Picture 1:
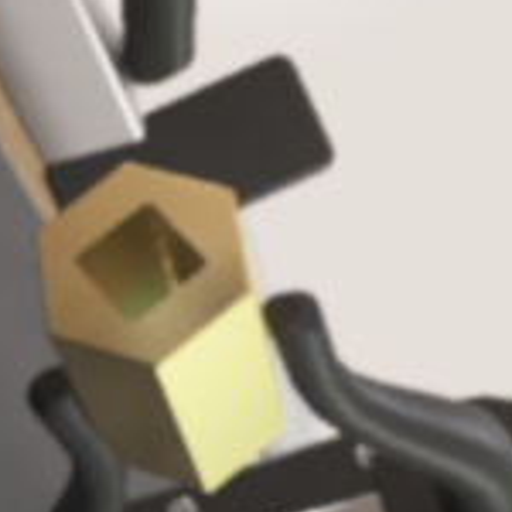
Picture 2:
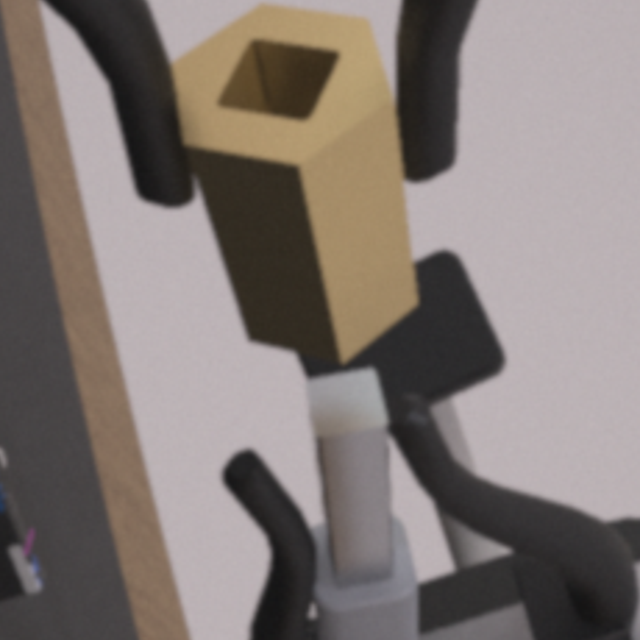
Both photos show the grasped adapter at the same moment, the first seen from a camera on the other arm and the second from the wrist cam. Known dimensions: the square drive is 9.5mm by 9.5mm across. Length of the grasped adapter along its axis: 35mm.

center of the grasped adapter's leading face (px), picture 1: x=140, y=261
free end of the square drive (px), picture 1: x=87, y=110
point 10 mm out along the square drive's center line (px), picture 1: x=118, y=174
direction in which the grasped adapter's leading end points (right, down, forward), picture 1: [-0.22, -0.40, -0.89]
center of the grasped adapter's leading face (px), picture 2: x=324, y=284
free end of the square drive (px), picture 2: x=345, y=402
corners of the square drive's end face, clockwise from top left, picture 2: x=304, y=380, x=374, y=367, x=388, y=425, x=316, y=438
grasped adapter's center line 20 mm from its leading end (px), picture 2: x=300, y=177
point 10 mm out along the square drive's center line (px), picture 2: x=341, y=354
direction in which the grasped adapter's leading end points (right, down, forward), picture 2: [0.12, 0.51, 0.85]
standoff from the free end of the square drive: 19 mm
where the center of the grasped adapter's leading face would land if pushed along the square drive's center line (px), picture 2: x=334, y=382
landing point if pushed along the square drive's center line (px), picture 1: x=81, y=143

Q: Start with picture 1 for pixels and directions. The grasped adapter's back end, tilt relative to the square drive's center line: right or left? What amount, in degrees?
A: 3° left

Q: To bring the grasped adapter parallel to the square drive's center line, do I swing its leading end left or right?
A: left

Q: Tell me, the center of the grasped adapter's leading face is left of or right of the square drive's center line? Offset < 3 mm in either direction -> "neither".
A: neither

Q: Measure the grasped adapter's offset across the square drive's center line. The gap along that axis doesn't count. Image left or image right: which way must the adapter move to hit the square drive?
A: Image right

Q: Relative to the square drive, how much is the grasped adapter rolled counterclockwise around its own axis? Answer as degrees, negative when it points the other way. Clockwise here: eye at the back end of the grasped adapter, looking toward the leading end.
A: -30

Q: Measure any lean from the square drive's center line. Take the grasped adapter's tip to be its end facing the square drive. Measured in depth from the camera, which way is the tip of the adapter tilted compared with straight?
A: Toward the camera

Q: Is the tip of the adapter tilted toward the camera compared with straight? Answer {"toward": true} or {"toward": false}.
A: {"toward": true}

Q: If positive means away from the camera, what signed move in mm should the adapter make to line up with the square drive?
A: +3 mm

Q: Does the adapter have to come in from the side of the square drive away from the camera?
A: No
